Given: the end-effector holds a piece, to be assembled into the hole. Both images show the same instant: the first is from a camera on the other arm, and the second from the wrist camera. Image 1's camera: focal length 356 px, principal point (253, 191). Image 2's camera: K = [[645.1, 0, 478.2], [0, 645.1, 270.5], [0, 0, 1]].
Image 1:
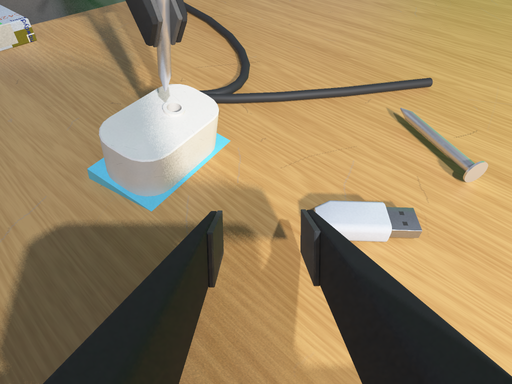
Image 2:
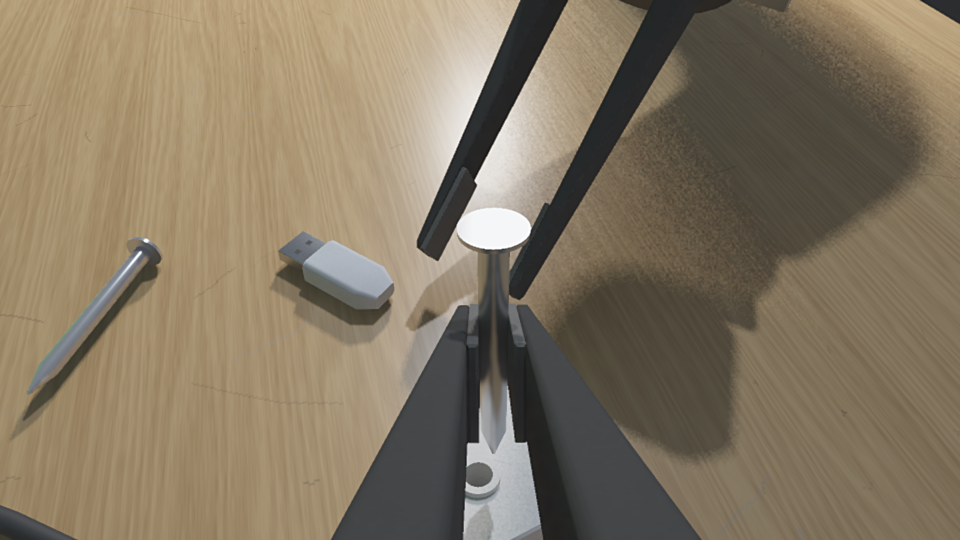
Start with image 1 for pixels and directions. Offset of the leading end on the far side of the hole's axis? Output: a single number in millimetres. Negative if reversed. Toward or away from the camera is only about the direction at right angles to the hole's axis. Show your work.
Image 1: leading end at (165, 91), hole at (174, 107)
Image 2: leading end at (493, 452), hole at (478, 474)
Let g be the gap along the axis, d the offset away from image 1's camera, and s the offset to the right in image 1
s ≈ -3.4 mm
In image 1 it looks 6.6 mm out along the axis: 0.79 g + 0.61 d + 0.01 s = 6.6
In image 2 it looks 4.2 mm out along the axis: 0.58 g - 0.76 d + 0.31 s = 4.2
Solving: g = 8.6 mm, d = -0.3 mm
So: -0.3
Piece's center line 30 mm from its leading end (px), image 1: (162, 19)
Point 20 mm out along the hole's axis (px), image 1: (173, 66)
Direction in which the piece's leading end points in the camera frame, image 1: [-0.15, 0.63, 0.76]
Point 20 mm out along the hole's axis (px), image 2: (476, 413)
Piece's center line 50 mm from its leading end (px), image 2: (493, 259)
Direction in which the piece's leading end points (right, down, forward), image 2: [0.01, 0.80, 0.60]
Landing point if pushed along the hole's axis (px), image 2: (493, 477)
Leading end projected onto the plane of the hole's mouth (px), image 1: (166, 107)
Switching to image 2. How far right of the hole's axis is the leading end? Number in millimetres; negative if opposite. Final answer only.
3.4
